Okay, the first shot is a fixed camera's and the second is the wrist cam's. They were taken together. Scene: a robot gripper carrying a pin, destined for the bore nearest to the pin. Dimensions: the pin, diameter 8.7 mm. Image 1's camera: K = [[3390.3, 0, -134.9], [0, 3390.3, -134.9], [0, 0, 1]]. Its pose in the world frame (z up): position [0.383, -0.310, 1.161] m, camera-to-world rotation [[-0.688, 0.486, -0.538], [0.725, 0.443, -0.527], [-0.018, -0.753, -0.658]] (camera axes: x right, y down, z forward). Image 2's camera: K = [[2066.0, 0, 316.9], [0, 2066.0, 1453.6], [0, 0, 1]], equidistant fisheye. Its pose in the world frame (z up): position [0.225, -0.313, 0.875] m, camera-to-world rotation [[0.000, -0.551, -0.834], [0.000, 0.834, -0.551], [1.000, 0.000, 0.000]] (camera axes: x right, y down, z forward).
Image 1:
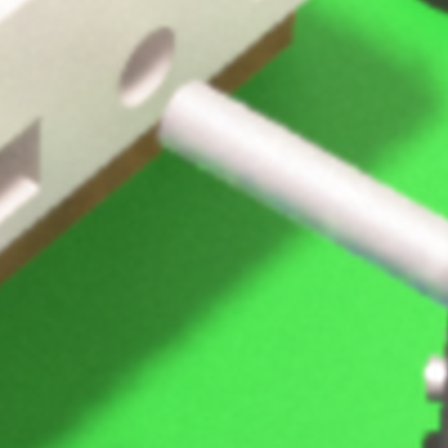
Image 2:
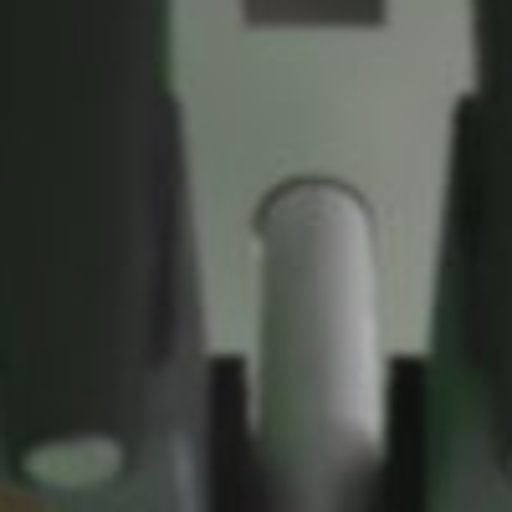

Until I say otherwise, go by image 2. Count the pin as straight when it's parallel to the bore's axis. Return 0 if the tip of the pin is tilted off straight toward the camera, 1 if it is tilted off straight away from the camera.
0
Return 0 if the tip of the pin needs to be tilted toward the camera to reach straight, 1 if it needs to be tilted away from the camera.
1
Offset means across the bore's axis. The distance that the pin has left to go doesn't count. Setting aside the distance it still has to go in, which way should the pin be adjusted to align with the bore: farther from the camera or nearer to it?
Farther
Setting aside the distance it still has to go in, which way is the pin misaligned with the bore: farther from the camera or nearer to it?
Nearer
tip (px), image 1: (181, 113)
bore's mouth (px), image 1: (147, 66)
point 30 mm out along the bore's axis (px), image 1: (346, 189)
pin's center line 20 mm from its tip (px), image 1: (320, 192)
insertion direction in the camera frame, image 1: [-0.73, -0.44, 0.53]
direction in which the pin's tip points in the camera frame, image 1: [-0.75, -0.42, 0.51]
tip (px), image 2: (315, 228)
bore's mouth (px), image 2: (312, 230)
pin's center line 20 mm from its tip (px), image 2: (315, 335)
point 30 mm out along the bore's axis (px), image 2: (312, 375)
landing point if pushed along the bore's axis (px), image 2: (315, 194)
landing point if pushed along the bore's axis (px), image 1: (128, 80)
